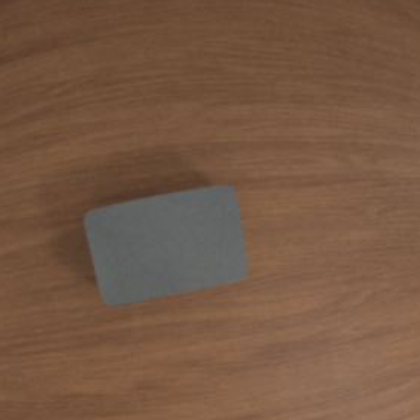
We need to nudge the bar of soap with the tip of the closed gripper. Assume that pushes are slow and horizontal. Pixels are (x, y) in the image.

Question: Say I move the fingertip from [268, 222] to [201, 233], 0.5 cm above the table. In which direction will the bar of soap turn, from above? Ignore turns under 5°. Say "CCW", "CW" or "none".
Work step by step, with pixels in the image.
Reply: In the image, it goes mostly left.
The center of mass is at [166, 242].
The push's line passes through the center of mass.
Pushing left, through the center of mass, slides it with almost no turn.
Answer: none
